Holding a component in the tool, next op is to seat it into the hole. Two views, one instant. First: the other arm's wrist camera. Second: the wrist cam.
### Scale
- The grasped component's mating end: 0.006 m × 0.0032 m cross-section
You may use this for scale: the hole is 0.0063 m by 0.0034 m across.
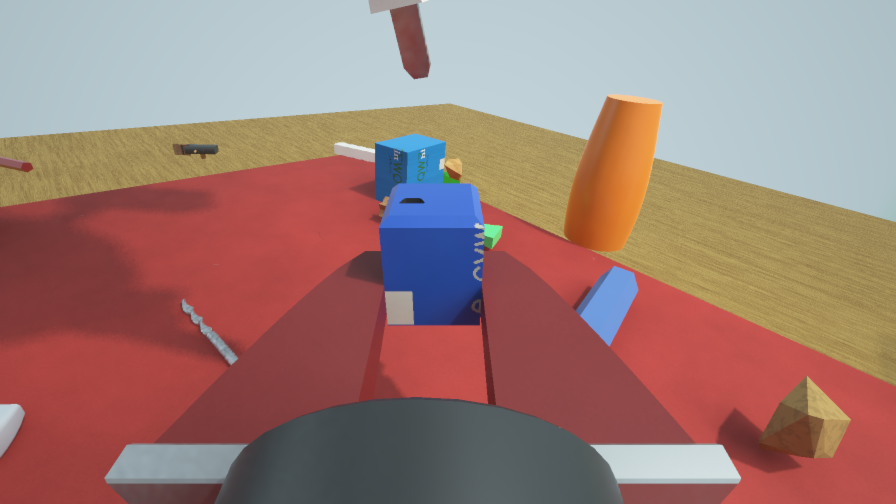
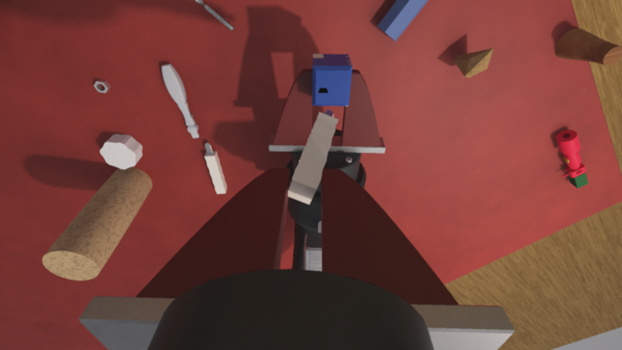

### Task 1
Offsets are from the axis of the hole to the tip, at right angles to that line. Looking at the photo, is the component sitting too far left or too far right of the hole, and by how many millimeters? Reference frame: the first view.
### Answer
Too far right, 3 mm
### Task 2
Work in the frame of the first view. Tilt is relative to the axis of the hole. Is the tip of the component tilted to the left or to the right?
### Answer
The tip is tilted to the right.
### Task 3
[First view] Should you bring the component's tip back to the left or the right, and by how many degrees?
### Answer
The left, 12°
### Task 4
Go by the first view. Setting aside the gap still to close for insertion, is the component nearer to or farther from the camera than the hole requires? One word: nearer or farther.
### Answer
nearer
